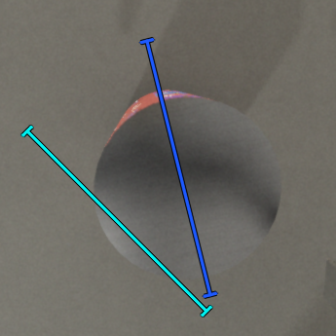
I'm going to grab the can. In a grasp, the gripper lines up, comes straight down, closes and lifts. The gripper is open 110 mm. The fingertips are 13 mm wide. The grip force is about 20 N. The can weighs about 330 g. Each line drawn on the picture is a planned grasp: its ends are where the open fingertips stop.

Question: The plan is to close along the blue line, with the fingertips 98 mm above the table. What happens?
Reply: It's held firmly, and lifts cleanly.
